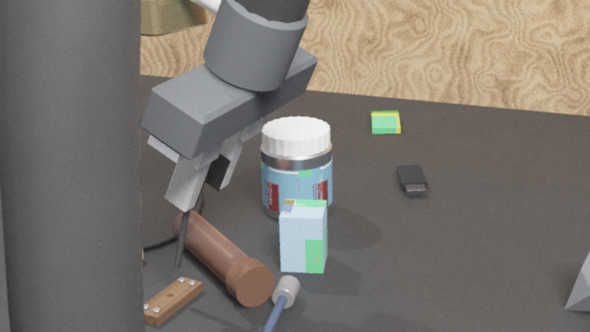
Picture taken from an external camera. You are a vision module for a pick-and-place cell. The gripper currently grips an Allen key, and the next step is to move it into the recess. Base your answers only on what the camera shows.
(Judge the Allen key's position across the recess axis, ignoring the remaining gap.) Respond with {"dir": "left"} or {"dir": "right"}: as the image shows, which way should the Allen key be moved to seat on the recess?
{"dir": "left"}
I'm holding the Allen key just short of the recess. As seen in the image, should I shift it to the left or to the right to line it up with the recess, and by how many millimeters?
To the left, 5.7 mm
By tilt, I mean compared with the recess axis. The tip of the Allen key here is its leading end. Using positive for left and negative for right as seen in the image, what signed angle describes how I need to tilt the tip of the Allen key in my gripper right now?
-14°
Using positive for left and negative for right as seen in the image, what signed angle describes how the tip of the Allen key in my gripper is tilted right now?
14°
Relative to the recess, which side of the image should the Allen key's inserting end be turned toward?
Right
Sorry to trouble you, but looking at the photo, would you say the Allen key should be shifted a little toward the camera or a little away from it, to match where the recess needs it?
toward
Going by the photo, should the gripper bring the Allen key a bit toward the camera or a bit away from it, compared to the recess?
A bit toward the camera, 8.4 mm.
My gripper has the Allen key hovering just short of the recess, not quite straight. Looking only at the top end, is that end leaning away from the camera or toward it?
Away from the camera.
